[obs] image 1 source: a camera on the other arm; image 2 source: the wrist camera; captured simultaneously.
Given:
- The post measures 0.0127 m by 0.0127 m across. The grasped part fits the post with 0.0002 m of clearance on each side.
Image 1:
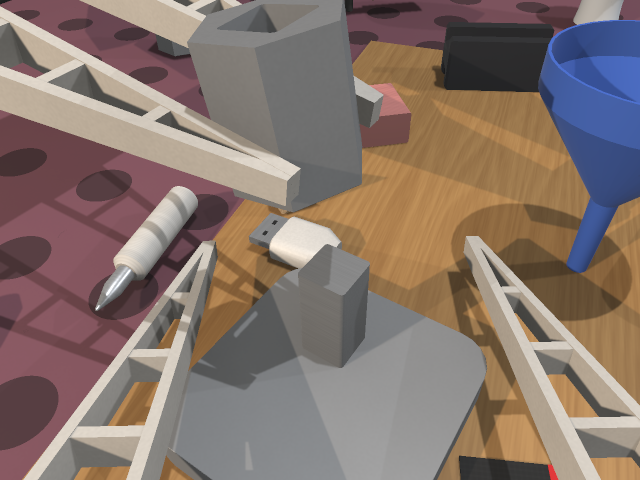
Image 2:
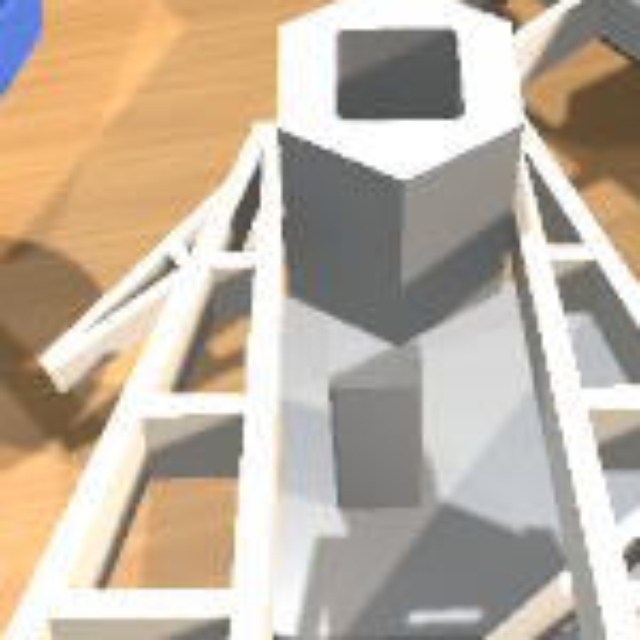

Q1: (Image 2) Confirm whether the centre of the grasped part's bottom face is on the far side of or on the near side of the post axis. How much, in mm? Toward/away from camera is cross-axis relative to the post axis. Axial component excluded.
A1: 6 mm to the near side

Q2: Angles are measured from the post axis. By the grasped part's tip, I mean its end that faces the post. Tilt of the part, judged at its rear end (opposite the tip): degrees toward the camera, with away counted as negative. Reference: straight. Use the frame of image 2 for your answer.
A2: 9°
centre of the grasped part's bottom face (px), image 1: [300, 171]
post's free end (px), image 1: [334, 268]
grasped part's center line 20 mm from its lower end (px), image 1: [280, 76]
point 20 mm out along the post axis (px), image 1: [334, 200]
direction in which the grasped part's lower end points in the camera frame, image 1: [0.16, 0.77, 0.62]
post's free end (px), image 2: [374, 350]
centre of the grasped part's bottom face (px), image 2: [392, 246]
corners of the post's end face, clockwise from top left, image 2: [327, 317], [418, 314], [423, 385], [328, 389]
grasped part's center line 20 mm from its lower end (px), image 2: [395, 138]
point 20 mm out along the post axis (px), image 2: [370, 247]
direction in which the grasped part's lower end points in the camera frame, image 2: [0.01, 0.66, 0.75]
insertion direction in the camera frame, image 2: [0.04, 0.76, 0.64]
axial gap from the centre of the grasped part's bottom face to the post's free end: 27 mm
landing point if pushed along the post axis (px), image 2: [396, 387]
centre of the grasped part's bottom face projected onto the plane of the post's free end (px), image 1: [305, 264]

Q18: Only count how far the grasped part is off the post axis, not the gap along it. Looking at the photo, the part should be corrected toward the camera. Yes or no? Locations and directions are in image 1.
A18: Yes

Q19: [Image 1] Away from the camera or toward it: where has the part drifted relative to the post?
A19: Away from it
